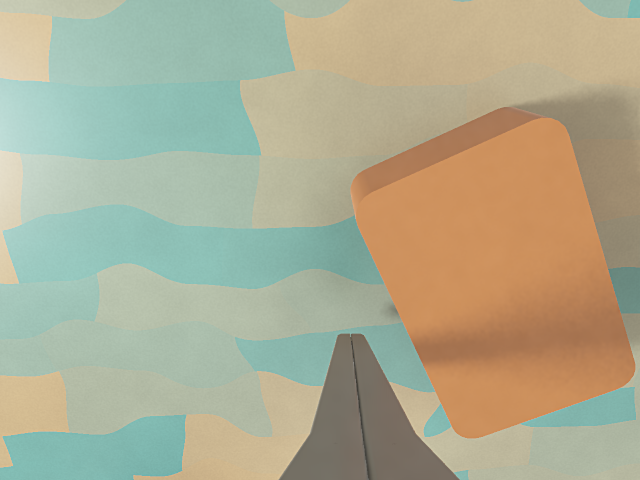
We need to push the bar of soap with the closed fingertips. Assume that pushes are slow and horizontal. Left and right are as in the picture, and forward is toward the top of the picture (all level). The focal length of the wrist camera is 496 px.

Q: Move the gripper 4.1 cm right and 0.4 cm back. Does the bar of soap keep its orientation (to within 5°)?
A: No.
